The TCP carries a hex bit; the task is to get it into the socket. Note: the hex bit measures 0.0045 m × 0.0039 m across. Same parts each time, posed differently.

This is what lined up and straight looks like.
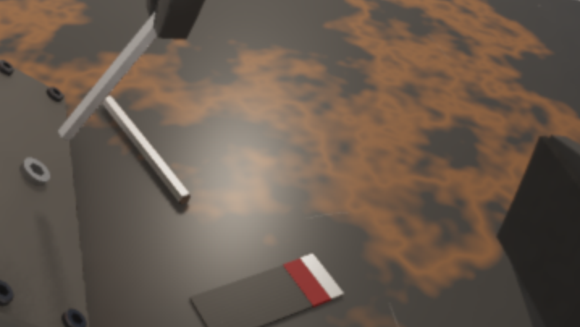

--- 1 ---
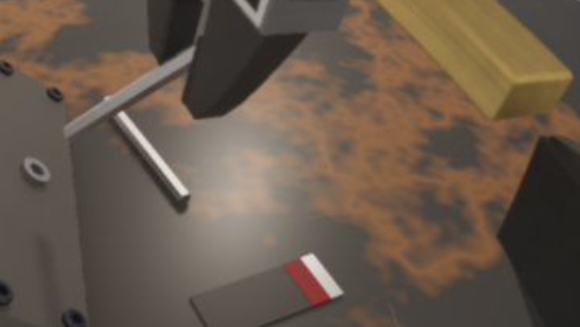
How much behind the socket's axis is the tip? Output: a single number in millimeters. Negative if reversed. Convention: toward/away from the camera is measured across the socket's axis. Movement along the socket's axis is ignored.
-4
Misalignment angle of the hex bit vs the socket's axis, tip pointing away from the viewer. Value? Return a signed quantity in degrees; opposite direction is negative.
25
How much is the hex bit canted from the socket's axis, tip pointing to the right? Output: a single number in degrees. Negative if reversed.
-11
